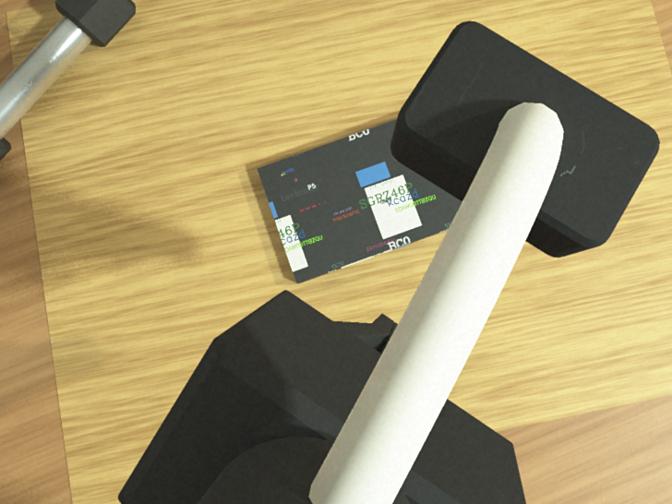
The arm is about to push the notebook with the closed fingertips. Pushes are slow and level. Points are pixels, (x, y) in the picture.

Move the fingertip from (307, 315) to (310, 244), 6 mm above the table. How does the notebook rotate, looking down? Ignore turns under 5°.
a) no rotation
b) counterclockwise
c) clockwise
c
